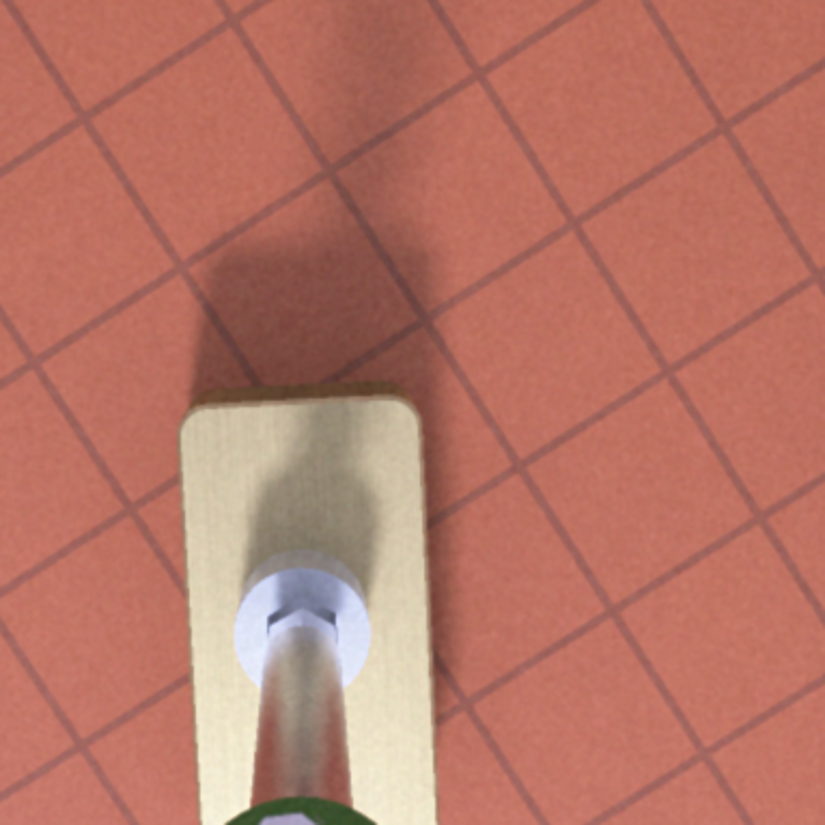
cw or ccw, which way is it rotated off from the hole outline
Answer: cw
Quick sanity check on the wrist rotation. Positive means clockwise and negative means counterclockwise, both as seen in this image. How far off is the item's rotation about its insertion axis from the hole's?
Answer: 3°
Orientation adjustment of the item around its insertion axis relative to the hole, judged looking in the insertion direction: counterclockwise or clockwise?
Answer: counterclockwise
